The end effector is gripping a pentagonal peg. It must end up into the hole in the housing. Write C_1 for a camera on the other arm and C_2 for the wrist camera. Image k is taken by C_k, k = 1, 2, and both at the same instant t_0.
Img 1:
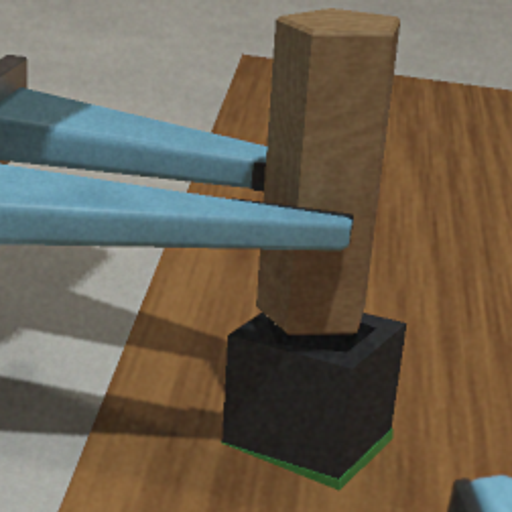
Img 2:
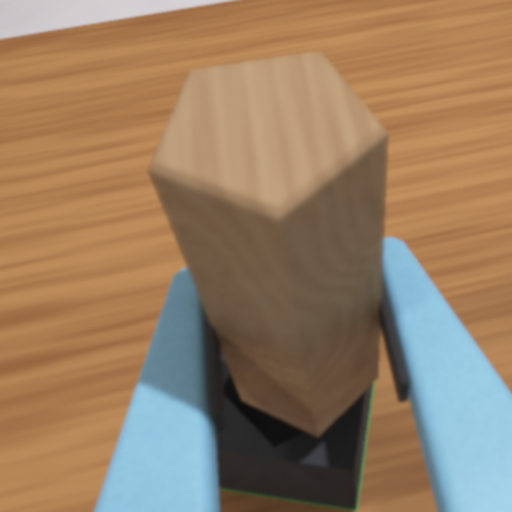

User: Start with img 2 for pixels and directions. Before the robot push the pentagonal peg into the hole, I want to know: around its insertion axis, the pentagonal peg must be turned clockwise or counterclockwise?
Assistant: Clockwise
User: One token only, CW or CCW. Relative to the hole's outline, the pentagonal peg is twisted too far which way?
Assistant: CCW
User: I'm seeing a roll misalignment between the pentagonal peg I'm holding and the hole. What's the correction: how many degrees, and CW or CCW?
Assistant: 18° CW
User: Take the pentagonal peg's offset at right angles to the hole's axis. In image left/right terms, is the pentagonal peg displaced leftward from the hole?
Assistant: No
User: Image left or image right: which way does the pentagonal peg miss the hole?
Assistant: Image right
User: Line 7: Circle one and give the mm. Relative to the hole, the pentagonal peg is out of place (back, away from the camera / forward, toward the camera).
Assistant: Forward, toward the camera, 1 mm
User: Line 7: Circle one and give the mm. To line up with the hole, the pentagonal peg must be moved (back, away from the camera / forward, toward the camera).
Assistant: Back, away from the camera, 1 mm
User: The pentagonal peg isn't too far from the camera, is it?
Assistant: No, it isn't.
